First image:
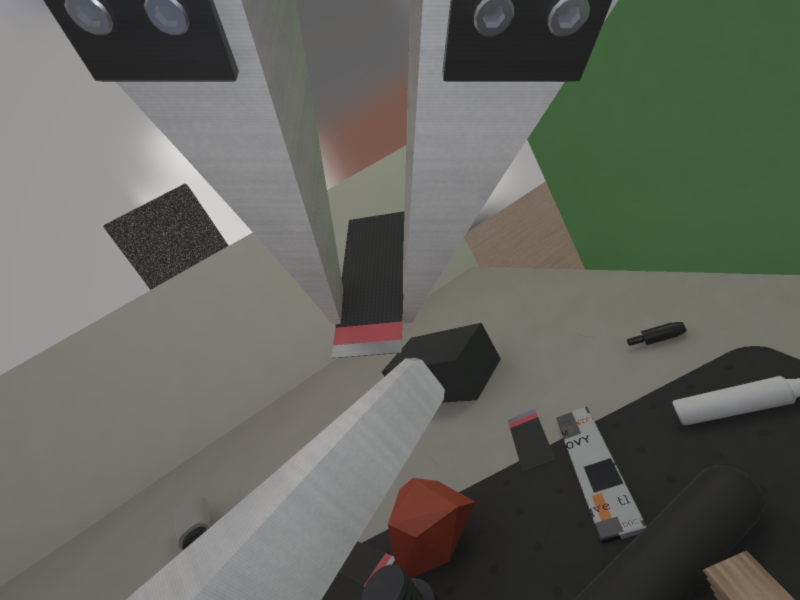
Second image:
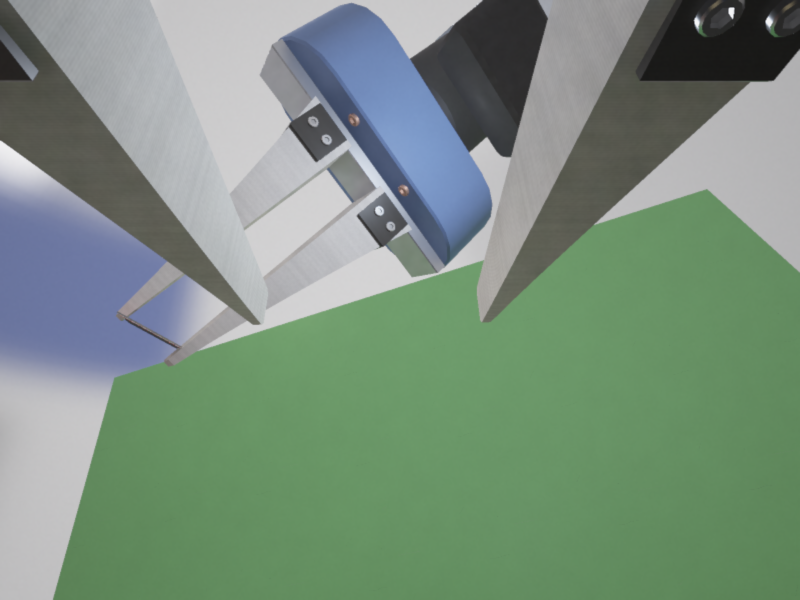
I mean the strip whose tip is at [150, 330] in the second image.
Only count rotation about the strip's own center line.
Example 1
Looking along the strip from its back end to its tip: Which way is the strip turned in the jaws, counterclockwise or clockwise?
clockwise

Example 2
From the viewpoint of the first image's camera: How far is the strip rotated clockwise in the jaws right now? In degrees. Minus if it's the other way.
-15

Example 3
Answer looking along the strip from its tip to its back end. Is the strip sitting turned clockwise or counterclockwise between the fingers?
counterclockwise
